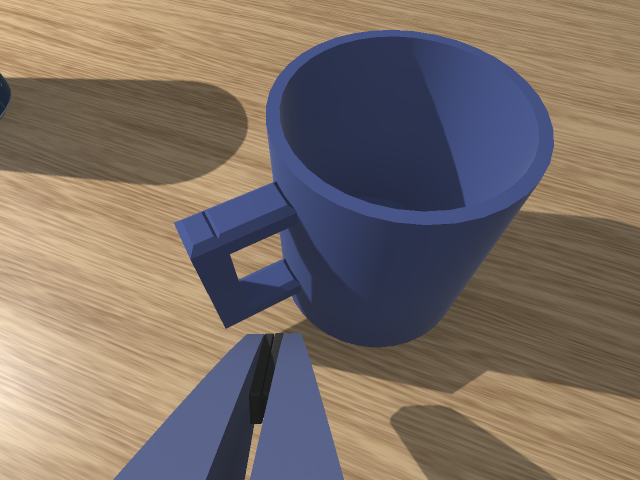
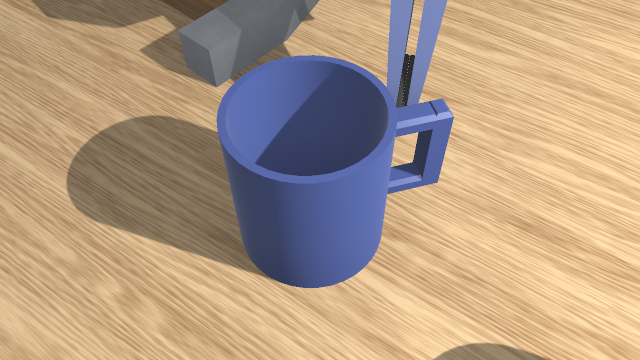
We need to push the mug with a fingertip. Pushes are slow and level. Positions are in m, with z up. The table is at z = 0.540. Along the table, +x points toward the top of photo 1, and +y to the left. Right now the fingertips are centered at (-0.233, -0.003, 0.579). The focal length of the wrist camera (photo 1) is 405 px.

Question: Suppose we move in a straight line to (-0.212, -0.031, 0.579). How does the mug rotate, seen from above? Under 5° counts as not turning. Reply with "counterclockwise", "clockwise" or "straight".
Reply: counterclockwise

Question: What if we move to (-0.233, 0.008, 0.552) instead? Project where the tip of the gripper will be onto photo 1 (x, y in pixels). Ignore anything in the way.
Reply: (249, 371)

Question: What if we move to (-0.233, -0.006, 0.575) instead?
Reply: (286, 350)

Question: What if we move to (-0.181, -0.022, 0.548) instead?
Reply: (337, 246)
